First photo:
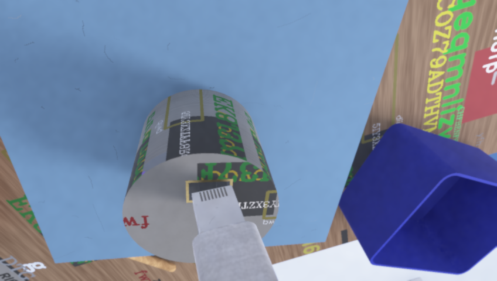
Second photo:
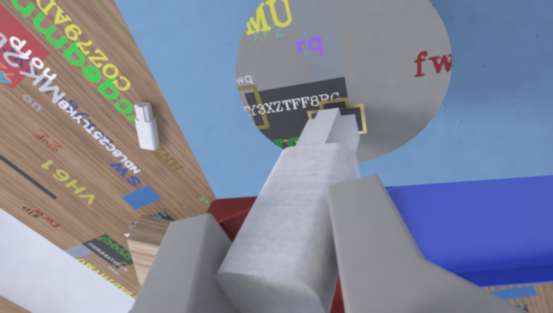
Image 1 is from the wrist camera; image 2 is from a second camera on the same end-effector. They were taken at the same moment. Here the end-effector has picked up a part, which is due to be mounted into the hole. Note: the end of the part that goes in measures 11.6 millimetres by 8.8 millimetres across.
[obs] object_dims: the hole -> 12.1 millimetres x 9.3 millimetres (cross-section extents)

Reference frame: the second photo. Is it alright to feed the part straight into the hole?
Not yet. Swing the part's tail end 10 degrees right, pivoting on its tip. Twist it 4 degrees clockwise, as seen from its tail end. Move the part 0.7 mm right. Then push it straight in.
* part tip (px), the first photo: [212, 196]
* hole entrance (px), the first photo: [209, 190]
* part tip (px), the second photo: [334, 128]
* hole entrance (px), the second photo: [337, 122]
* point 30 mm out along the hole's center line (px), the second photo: [332, 211]
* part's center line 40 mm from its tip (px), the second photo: [283, 260]
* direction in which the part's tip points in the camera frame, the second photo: [0.33, -0.59, 0.74]
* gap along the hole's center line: 2.4 mm
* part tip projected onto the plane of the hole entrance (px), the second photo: [334, 122]
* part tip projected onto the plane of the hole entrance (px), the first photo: [211, 190]

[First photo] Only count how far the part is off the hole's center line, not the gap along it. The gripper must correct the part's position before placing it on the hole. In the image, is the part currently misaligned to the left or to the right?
To the right
